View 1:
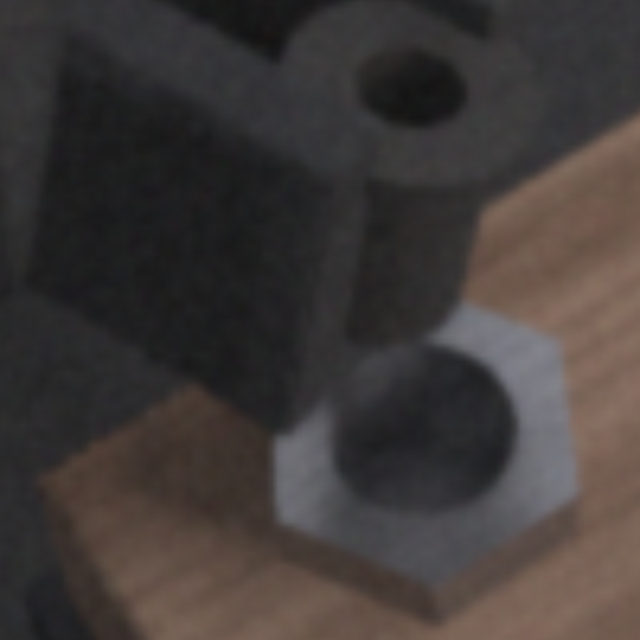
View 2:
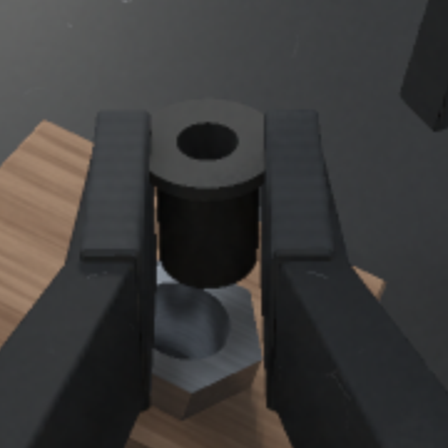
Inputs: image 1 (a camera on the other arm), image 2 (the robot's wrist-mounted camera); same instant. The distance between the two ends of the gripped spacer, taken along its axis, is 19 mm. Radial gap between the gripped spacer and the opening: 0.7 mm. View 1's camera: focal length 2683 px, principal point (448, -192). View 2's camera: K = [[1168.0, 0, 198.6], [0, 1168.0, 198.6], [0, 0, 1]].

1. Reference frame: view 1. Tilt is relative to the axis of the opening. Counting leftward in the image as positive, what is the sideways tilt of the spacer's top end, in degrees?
-10.7°

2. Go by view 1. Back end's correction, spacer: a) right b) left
b
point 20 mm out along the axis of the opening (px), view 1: (413, 288)
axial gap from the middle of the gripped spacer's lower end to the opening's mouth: 18 mm
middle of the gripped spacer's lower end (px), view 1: (372, 274)

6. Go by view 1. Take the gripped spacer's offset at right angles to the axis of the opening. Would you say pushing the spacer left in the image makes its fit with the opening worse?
Yes

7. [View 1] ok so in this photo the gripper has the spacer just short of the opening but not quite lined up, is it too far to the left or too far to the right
too far to the left
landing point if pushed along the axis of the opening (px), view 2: (179, 339)
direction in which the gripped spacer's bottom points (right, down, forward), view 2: [0.01, 0.76, 0.65]
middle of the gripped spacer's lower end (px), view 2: (208, 254)
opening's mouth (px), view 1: (421, 427)
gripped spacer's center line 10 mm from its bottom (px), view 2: (207, 196)
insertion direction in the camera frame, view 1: [0.02, 0.66, 0.75]
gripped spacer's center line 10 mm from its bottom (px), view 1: (392, 177)
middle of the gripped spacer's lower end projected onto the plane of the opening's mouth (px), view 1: (383, 401)
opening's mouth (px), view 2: (182, 319)
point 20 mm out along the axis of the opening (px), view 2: (214, 225)

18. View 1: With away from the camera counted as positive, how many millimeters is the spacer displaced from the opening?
2 mm

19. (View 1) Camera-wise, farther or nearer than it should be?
Farther

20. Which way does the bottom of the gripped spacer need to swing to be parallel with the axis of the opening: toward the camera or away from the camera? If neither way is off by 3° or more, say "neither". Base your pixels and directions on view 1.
away

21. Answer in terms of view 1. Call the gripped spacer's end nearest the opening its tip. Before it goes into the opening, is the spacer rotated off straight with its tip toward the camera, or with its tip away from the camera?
It's rotated with its tip toward the camera.
